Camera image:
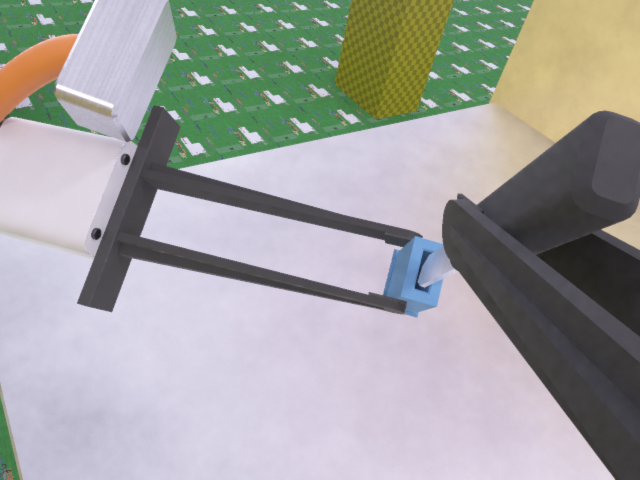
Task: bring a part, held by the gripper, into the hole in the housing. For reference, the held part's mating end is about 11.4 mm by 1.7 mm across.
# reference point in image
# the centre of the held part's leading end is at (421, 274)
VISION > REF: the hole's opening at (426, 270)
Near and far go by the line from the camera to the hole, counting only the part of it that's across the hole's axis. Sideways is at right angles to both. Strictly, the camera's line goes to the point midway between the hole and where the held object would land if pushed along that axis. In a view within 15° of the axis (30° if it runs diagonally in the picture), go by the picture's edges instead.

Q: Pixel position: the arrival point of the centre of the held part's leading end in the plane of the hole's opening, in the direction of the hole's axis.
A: (420, 274)
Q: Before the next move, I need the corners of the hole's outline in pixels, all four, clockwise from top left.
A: (423, 249), (437, 253), (428, 292), (414, 288)
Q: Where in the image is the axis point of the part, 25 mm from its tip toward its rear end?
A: (440, 263)
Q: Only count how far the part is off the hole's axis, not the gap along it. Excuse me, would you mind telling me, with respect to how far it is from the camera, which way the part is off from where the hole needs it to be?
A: Too near the camera
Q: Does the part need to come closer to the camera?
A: No.
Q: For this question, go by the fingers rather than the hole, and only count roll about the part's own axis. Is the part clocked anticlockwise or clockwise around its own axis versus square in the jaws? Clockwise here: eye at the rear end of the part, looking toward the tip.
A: Clockwise
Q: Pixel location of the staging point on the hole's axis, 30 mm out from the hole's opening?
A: (451, 256)
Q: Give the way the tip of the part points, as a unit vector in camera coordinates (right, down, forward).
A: [-0.05, 0.21, 0.98]
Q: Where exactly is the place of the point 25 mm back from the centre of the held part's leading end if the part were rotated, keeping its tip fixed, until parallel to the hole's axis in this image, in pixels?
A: (440, 263)
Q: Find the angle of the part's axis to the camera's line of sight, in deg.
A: 17
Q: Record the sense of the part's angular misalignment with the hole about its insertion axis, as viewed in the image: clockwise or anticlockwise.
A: clockwise
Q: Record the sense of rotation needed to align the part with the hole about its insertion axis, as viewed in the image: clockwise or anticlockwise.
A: anticlockwise
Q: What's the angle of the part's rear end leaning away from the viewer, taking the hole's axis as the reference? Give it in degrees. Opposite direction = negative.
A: 0
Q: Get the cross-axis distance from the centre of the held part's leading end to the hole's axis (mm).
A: 3
